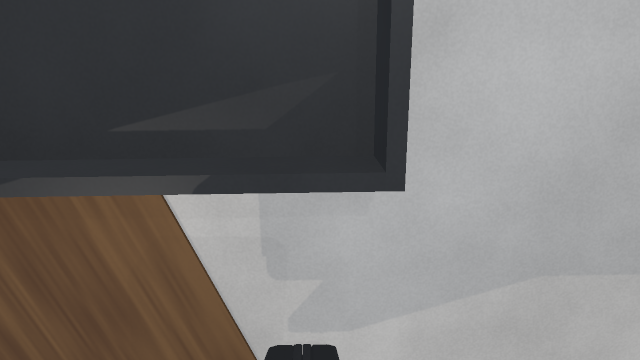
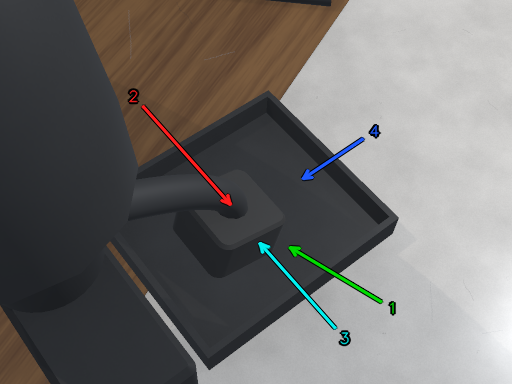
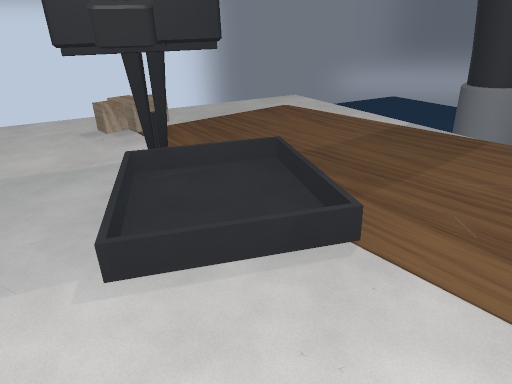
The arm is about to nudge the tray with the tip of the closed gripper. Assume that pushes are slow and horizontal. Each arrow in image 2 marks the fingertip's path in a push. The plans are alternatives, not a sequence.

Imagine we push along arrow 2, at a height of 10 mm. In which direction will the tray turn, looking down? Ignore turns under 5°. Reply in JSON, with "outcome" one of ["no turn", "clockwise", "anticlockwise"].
{"outcome": "no turn"}

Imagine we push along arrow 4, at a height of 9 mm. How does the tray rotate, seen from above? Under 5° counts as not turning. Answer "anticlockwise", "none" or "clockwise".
none
